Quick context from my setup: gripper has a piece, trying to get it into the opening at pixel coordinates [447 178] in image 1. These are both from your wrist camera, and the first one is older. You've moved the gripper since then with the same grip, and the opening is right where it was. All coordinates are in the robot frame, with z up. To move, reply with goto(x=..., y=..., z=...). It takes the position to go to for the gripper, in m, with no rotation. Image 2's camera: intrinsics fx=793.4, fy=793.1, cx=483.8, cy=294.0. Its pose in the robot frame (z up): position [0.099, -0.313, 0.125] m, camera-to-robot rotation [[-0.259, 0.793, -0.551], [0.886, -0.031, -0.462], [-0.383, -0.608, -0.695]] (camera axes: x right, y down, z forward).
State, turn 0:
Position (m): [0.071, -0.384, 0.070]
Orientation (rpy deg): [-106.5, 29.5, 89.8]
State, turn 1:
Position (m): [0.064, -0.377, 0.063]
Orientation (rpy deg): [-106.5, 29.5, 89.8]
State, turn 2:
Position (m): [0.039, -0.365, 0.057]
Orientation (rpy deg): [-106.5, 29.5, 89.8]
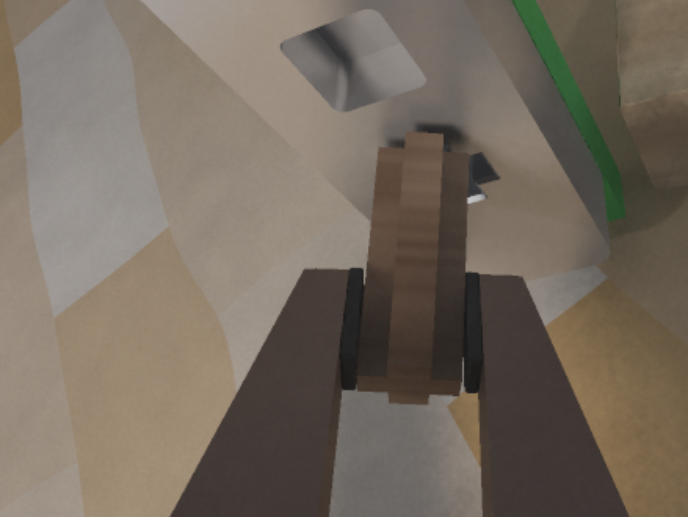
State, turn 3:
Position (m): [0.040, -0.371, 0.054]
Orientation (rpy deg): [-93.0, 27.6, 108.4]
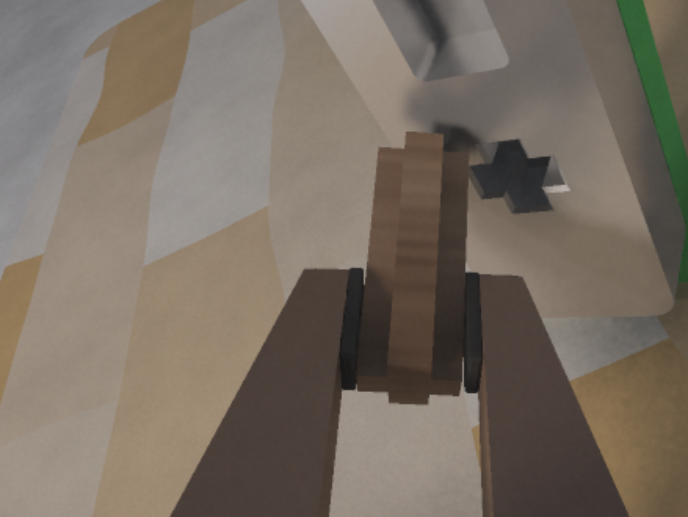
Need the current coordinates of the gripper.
[0.040, -0.371, 0.054]
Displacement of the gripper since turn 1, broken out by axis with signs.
[-0.024, 0.006, -0.009]
